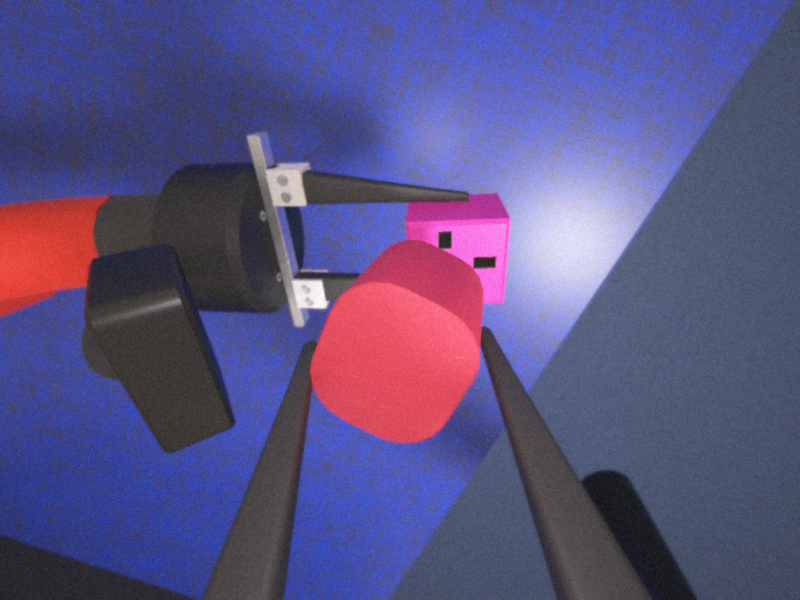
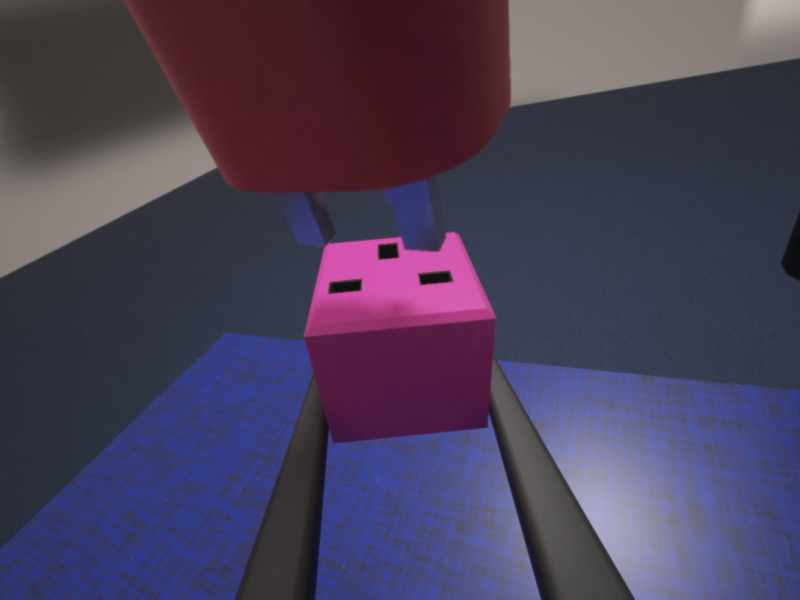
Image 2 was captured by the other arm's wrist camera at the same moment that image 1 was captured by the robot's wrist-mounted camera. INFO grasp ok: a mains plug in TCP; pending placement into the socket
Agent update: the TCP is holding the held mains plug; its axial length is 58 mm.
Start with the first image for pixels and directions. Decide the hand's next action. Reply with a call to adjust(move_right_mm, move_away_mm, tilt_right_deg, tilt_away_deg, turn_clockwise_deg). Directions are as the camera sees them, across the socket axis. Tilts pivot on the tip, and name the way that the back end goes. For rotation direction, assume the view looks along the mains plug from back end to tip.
adjust(18.2, 0.0, 8, 9, -26)
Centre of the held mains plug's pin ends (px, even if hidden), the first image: [424, 290]
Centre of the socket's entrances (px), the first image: [467, 263]
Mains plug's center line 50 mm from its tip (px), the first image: [396, 354]
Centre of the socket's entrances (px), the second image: [389, 263]
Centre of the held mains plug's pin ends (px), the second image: [388, 214]
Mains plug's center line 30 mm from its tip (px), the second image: [339, 34]
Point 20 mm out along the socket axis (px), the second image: [381, 188]
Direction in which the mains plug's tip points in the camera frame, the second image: [0.21, 0.71, 0.67]
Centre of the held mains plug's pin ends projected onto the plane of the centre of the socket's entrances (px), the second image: [397, 300]
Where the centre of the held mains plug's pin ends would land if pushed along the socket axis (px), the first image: [425, 266]
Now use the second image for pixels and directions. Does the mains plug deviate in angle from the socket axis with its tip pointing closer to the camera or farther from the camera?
Farther
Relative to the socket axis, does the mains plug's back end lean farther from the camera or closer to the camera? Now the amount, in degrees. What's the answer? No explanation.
Closer, 8.3°
